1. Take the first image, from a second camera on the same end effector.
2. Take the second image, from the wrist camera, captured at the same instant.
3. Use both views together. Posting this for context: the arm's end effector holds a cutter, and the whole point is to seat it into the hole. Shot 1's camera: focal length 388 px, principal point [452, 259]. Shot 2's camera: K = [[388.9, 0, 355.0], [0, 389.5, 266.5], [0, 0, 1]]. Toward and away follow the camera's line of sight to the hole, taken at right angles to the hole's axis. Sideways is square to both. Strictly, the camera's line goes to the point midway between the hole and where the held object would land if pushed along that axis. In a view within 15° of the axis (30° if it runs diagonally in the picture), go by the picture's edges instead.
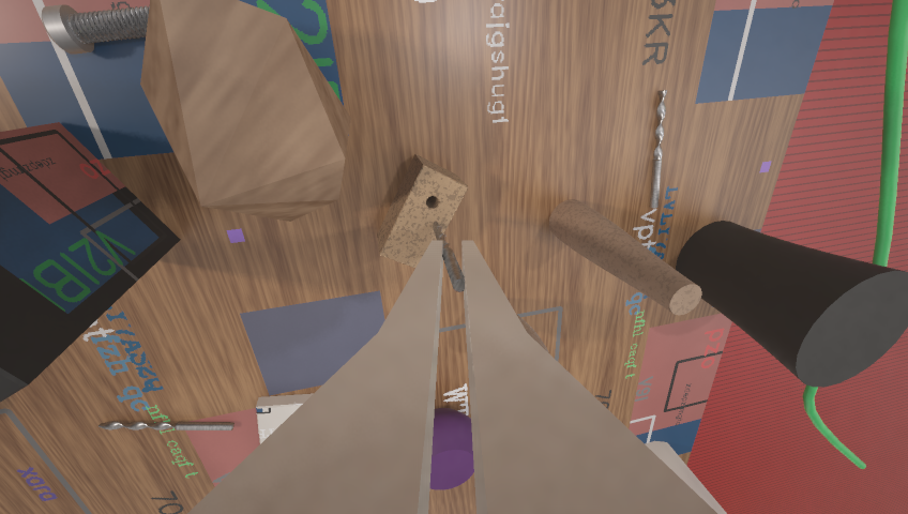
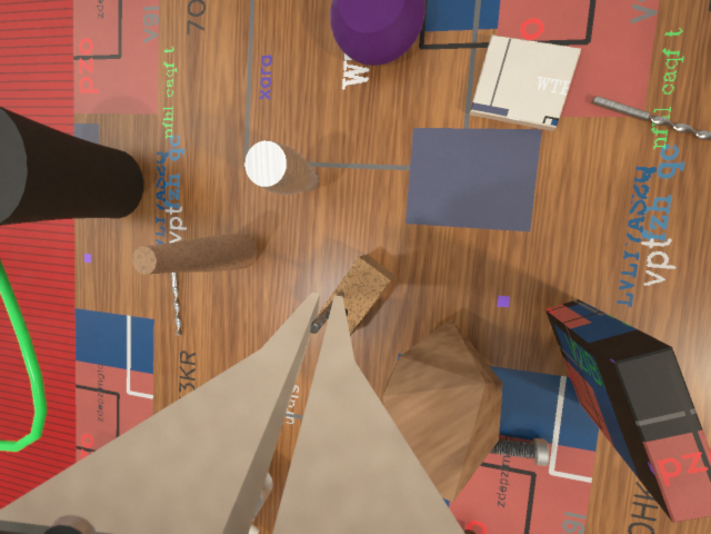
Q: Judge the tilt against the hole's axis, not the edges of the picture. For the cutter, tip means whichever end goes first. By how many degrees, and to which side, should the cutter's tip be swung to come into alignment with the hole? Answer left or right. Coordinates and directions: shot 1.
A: 2 degrees, left
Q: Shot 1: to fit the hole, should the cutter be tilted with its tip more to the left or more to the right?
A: left
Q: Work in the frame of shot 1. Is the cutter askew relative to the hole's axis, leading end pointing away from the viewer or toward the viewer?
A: Away
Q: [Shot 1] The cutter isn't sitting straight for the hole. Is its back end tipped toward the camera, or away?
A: Toward
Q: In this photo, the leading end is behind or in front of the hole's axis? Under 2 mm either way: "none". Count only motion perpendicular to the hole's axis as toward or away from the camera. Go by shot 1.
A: Behind
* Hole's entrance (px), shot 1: [432, 202]
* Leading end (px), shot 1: [436, 225]
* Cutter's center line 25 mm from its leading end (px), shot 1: [445, 247]
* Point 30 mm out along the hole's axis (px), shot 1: [449, 230]
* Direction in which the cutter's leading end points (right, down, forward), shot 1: [-0.15, -0.37, 0.92]
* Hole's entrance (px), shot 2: [343, 312]
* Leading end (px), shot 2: [342, 294]
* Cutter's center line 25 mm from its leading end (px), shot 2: [331, 307]
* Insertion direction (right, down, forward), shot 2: [0.22, -0.09, 0.97]
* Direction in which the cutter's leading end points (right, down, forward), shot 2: [0.16, -0.16, 0.97]
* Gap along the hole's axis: 0.03 cm
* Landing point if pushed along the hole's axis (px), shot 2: [342, 294]
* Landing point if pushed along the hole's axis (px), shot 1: [436, 224]
